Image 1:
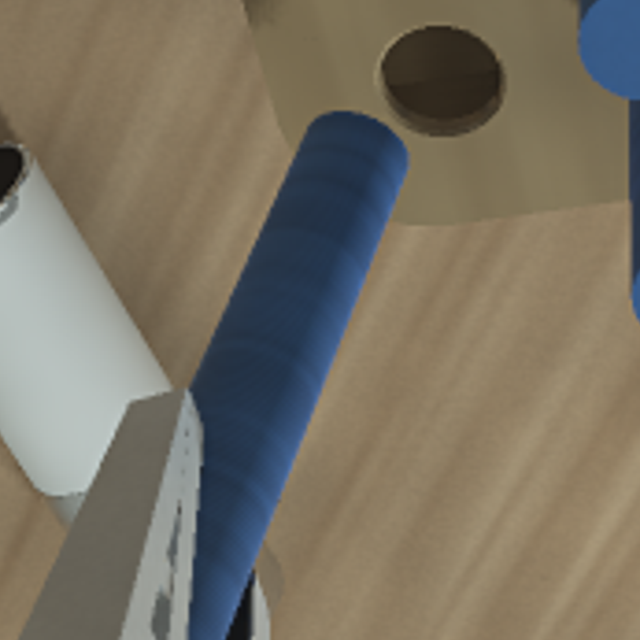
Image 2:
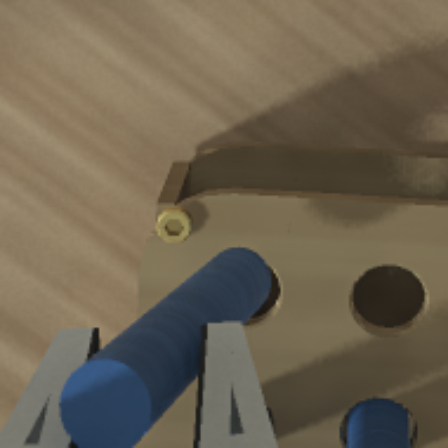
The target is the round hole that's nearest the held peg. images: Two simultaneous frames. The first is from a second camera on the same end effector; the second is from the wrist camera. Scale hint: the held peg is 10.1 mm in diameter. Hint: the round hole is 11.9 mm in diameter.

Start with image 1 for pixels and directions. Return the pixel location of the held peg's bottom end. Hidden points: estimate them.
(356, 150)
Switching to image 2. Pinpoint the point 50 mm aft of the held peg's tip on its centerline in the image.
(128, 385)
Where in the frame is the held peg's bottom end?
(238, 280)
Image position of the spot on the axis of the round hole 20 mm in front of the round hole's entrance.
(229, 359)
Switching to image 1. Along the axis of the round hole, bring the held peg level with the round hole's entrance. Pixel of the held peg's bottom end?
(368, 92)
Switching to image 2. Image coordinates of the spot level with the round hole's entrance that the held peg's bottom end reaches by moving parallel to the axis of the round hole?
(244, 251)
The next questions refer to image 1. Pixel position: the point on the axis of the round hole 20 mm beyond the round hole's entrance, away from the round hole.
(422, 204)
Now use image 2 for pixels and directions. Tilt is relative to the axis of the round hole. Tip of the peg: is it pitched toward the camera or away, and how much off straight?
Away, 12°
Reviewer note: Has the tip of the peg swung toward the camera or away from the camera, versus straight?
The tip has swung 12° away from the camera.
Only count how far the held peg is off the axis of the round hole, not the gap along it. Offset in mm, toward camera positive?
7.1 mm
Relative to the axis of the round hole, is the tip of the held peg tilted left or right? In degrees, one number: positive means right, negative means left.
11
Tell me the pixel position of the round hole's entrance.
(242, 292)
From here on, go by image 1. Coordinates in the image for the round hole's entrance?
(440, 81)
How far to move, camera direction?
2.6 mm toward the camera.
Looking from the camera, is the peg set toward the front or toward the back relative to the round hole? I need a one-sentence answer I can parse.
It is set toward the back.
